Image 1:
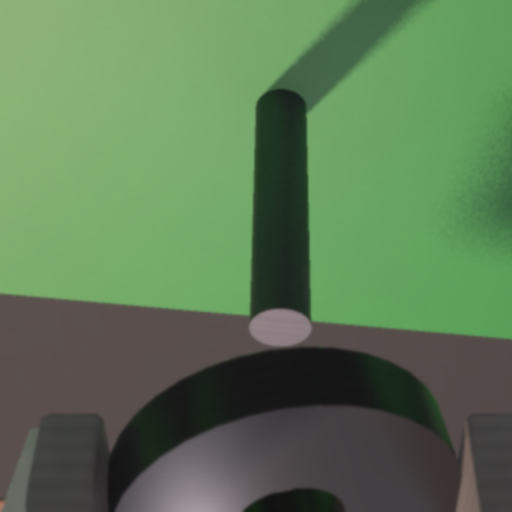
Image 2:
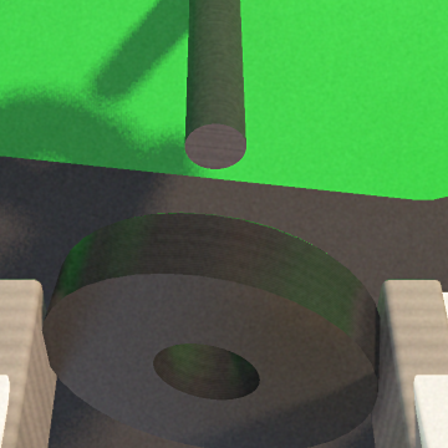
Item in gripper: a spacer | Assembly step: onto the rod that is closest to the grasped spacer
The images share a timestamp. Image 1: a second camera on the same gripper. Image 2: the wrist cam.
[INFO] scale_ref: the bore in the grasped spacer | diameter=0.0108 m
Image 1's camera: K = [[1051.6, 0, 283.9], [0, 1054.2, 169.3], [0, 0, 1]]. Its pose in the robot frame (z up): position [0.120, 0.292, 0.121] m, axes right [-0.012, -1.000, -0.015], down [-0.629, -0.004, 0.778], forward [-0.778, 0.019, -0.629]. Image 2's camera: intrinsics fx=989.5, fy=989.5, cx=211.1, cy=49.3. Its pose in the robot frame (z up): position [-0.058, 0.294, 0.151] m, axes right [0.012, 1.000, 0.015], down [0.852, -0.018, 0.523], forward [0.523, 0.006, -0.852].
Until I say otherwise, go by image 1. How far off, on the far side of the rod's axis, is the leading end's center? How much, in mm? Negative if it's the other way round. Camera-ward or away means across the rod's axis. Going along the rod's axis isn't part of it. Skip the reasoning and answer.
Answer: -5.0
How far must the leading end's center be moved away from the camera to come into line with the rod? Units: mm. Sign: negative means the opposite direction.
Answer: +5.0
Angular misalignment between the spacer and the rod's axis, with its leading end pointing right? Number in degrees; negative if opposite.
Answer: -9.3
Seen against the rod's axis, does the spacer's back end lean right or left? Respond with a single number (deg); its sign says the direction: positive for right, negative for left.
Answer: +9.3
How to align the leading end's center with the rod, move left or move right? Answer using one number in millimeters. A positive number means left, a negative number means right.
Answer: -0.2
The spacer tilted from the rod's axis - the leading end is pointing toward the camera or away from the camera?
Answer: away
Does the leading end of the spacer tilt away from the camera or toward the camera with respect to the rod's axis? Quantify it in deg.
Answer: 6.5 deg away
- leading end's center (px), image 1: (278, 460)
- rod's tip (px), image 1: (280, 328)
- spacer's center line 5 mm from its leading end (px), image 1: (286, 503)
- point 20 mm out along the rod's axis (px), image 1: (279, 486)
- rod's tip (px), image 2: (215, 147)
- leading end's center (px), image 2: (217, 311)
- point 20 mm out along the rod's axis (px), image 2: (216, 281)
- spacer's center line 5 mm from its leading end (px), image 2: (209, 354)
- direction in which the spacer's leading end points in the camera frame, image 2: [0.16, -0.68, 0.71]
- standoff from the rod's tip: 19.8 mm
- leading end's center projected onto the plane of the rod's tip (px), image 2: (216, 177)
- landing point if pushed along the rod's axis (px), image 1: (279, 301)
